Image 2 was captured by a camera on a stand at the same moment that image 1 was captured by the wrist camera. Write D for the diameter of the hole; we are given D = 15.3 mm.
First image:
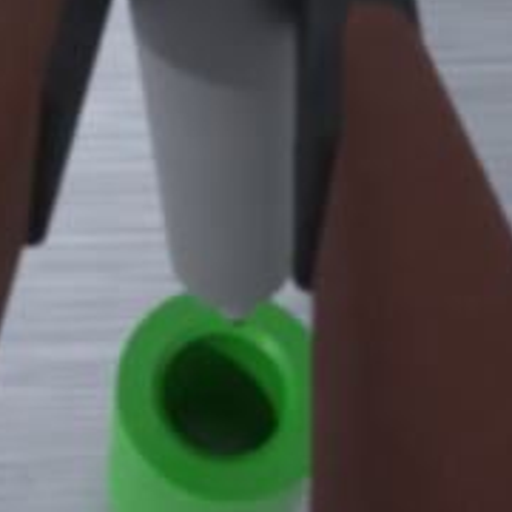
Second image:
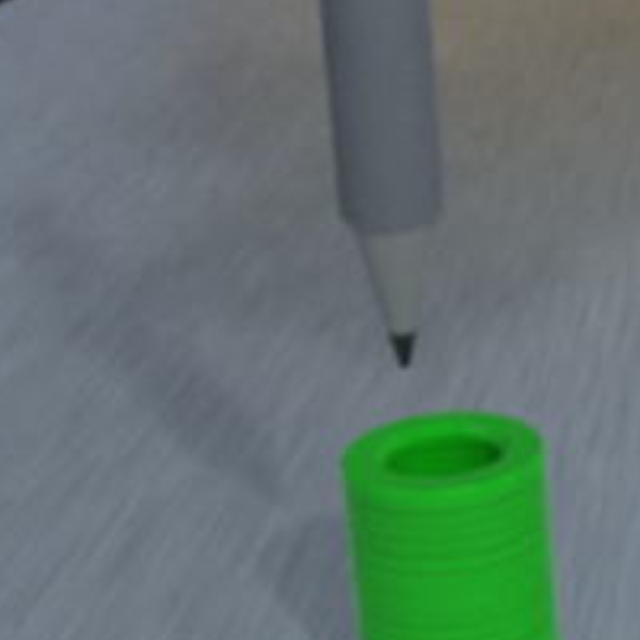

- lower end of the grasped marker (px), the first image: [237, 320]
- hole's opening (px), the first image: [224, 389]
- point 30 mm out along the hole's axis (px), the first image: [250, 290]
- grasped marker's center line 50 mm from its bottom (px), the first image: [223, 130]
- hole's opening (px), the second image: [442, 449]
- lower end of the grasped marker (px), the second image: [404, 366]
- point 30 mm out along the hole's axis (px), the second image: [423, 229]
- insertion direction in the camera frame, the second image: [0.07, 0.97, 0.23]
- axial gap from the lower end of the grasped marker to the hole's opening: 11.3 mm
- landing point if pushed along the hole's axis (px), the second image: [412, 447]
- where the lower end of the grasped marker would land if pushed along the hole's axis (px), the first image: [228, 356]
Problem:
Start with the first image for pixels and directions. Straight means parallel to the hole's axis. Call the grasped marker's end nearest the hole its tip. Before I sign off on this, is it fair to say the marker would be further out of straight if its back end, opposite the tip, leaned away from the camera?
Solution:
No
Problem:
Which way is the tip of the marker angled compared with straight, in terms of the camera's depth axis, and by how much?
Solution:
Away from the camera, 4°
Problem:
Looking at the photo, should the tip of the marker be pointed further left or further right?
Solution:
It should be pointed further left.
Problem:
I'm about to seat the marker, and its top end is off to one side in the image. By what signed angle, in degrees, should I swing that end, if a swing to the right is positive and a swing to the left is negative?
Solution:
6°
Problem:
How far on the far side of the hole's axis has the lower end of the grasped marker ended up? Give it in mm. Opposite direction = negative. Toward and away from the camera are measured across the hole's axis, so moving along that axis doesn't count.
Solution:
4.2
